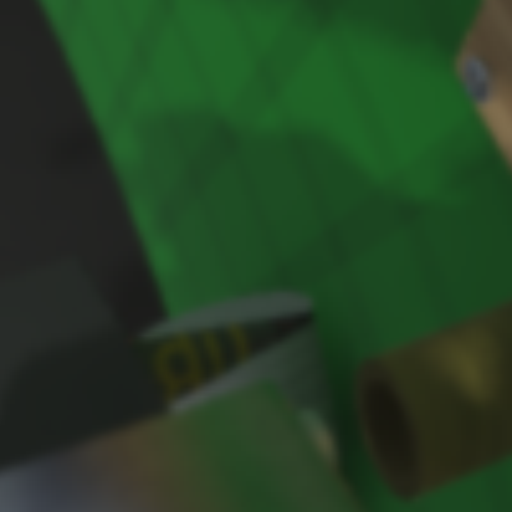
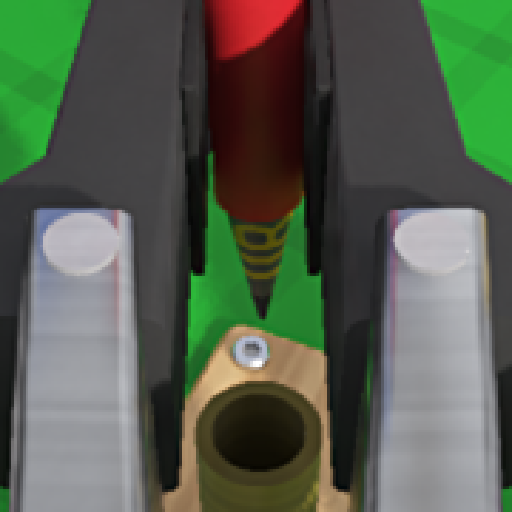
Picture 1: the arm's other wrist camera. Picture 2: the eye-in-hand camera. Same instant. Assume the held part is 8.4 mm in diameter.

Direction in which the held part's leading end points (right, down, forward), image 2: [0.02, 0.76, 0.65]
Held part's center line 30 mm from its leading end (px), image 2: [256, 92]
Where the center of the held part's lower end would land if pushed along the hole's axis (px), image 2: [262, 317]
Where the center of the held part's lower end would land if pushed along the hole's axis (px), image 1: [315, 314]
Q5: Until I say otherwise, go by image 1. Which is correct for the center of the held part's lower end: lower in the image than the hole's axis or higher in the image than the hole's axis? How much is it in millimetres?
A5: Higher, 11.6 mm
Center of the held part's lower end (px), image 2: [262, 316]
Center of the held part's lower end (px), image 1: [313, 315]
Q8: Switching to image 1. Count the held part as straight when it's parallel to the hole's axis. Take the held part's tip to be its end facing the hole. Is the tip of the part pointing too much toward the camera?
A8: Yes
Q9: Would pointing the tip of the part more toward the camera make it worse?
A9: Yes
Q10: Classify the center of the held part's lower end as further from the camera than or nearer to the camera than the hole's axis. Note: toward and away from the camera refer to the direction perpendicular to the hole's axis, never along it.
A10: Further
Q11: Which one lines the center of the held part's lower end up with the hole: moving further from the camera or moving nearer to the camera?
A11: Nearer
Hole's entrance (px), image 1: [388, 429]
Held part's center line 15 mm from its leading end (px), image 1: [171, 367]
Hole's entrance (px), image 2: [259, 432]
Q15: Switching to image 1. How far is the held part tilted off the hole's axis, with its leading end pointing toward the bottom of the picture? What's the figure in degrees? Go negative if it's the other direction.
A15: 0
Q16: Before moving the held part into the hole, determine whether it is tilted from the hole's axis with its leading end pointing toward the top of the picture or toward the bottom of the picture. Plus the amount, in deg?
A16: 0°
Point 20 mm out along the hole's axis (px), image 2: [259, 301]
